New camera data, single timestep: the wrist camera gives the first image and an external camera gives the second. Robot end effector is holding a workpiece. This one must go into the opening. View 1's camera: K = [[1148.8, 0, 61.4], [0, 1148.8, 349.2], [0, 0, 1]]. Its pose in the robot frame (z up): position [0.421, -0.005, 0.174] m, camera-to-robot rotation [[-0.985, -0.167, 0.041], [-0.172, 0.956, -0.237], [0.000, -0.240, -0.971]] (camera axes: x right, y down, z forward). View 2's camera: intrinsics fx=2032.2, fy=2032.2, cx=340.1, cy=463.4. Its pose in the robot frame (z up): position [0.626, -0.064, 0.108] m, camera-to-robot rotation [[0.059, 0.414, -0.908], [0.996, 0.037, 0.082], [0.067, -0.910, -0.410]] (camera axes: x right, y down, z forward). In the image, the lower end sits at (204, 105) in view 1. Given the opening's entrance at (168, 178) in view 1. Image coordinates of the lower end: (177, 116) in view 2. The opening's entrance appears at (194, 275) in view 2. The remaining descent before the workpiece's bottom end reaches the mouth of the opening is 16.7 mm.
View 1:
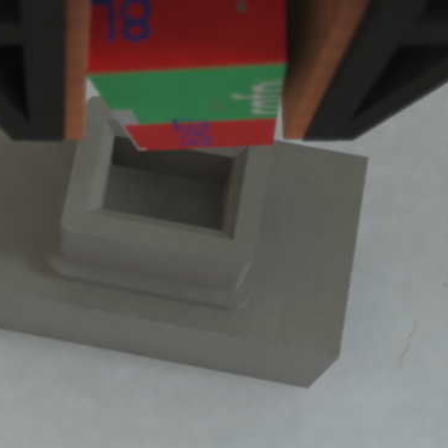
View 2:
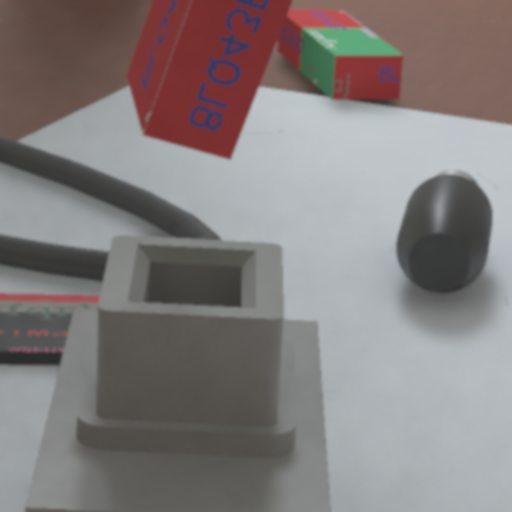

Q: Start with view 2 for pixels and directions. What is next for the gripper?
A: Swing the workpiece's rear end 17.3° left and 6.6° to the far side, pivoting on its lower end. Roll it 11.3° clockwise, as seen from its rear end. Shift the workpiece 2.5 mm right and 2.3 mm to the near side. Then slide it straight in.
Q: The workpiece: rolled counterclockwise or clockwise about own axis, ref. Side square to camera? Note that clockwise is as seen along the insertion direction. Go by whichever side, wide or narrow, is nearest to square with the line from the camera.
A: counterclockwise
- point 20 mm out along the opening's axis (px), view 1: (184, 109)
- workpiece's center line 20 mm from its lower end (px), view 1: (197, 70)
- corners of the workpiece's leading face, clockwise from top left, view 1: (137, 67), (271, 59), (272, 144), (138, 150)
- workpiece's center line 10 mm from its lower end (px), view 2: (209, 31)
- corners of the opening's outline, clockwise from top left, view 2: (150, 249), (243, 253), (241, 302), (142, 297)
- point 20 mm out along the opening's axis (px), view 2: (201, 92)
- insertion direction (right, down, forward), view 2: [-0.07, 0.91, 0.41]
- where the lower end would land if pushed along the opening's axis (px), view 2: (172, 267)
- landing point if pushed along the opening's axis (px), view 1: (188, 163)
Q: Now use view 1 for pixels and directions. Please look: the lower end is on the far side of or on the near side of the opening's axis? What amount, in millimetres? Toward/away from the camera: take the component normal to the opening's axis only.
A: 2.6 mm to the far side
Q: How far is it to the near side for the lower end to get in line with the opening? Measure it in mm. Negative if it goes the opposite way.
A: 2.6
